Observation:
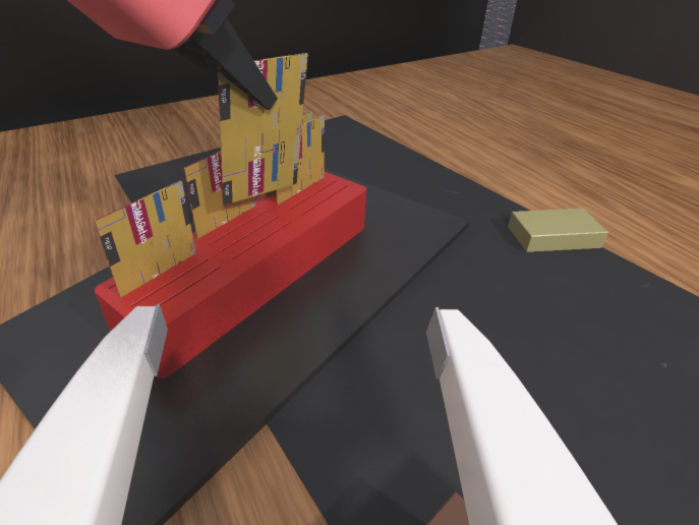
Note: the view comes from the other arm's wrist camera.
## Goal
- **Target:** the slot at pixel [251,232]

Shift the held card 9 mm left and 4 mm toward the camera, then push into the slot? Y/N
No. Swing the held card's rear end 5° left and 5° away from the camera, pivoting on its tip. Roll it 16° counterclockwise, as seen from its rear end. Then make that move, and push it straight in.
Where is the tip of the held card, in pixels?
x=261, y=193
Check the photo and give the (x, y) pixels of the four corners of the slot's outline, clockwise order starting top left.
x=220, y=250, x=277, y=215, x=278, y=216, x=221, y=251
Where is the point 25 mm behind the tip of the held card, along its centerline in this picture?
x=262, y=160
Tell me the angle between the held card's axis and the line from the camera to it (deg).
55
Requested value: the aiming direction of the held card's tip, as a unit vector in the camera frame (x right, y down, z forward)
[-0.07, 0.76, 0.65]
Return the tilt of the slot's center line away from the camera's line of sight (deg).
56
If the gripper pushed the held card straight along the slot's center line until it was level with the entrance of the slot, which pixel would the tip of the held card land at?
x=264, y=228
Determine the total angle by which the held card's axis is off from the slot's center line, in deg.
7
